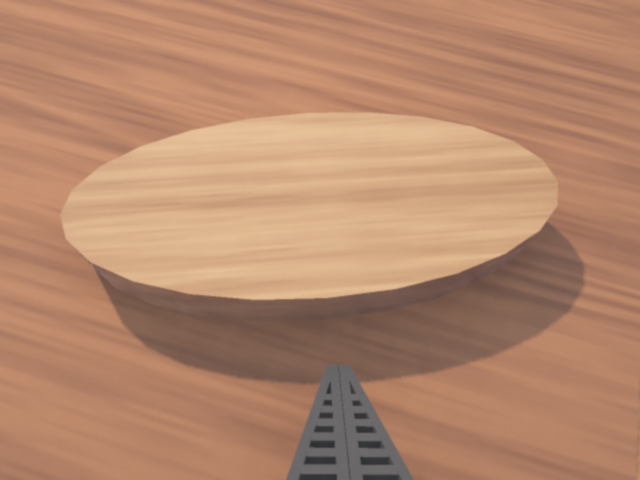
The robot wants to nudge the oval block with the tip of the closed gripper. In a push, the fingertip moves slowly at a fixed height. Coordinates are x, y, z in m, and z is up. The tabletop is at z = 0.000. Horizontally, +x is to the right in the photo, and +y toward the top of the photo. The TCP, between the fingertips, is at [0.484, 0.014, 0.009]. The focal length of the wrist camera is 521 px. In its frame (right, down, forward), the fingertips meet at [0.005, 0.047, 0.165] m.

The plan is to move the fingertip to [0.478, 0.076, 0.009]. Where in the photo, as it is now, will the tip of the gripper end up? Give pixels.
[318, 213]

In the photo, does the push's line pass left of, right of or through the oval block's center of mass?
Through it

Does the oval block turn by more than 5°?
No

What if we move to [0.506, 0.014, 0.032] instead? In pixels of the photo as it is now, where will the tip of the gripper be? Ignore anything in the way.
[420, 375]

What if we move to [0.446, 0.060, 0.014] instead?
[225, 248]
